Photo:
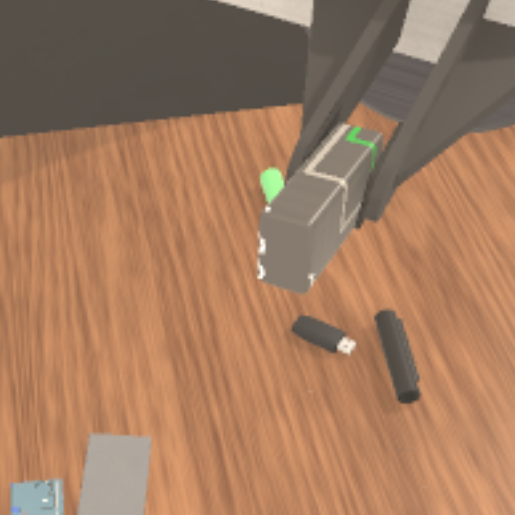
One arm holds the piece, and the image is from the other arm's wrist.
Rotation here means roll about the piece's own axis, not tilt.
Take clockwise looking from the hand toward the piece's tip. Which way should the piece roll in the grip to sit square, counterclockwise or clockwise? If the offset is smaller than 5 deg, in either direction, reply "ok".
counterclockwise
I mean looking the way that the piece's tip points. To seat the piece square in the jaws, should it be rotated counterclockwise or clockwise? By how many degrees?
counterclockwise, 8.0 deg
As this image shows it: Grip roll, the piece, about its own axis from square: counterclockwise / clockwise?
counterclockwise
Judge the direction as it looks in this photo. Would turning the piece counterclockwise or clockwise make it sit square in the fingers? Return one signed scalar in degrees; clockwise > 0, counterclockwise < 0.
8.0
